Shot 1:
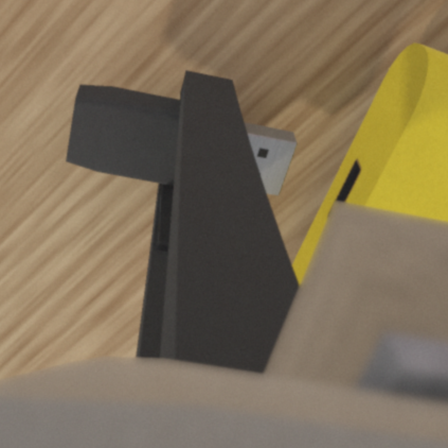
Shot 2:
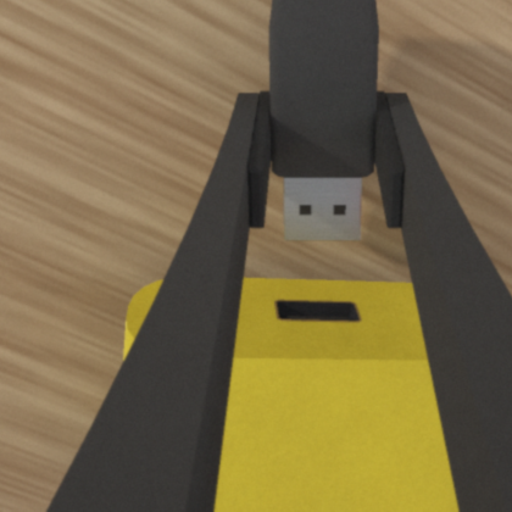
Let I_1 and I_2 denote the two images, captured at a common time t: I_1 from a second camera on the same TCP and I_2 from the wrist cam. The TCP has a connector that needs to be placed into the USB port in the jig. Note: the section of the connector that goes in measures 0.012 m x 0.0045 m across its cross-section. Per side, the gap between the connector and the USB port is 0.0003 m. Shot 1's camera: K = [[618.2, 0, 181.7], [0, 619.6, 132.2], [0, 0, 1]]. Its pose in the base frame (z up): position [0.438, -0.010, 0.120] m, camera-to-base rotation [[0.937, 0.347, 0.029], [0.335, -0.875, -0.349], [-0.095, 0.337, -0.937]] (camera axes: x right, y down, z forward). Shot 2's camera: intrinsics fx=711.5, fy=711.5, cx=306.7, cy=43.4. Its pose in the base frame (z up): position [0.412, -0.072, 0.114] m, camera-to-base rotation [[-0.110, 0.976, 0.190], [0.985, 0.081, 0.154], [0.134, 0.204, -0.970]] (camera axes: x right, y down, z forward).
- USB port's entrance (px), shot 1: [343, 194]
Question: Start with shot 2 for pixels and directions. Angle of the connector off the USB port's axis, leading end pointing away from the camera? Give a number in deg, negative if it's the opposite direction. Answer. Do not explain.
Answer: +9
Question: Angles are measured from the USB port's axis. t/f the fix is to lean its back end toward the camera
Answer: false
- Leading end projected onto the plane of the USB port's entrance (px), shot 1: [340, 184]
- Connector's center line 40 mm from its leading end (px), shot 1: [77, 124]
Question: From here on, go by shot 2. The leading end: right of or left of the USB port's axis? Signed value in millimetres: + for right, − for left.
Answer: -0.8
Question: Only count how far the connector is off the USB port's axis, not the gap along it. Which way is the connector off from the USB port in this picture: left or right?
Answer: left
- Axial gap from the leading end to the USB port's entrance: 11.1 mm
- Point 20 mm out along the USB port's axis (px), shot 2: [332, 191]
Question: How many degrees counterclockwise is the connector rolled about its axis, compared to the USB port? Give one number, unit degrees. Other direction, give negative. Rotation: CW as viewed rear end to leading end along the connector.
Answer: -7
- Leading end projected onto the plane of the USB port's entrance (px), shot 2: [314, 296]
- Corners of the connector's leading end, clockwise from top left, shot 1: [294, 131], [298, 143], [279, 196], [276, 183]
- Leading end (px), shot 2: [321, 233]
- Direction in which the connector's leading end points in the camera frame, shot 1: [0.98, 0.19, 0.10]
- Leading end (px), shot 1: [286, 164]
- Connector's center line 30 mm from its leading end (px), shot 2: [323, 56]
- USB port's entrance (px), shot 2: [317, 311]
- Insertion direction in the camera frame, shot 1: [0.94, 0.35, 0.03]
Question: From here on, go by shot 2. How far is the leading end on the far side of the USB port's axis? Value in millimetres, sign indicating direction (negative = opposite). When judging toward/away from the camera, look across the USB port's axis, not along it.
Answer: +4.1
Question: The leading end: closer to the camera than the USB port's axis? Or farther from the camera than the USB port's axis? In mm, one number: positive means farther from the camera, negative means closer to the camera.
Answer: +4.1
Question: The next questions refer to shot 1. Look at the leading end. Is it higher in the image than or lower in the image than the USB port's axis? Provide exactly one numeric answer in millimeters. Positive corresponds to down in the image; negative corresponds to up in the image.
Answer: -1.5
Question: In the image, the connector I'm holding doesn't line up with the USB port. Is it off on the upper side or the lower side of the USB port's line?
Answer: upper
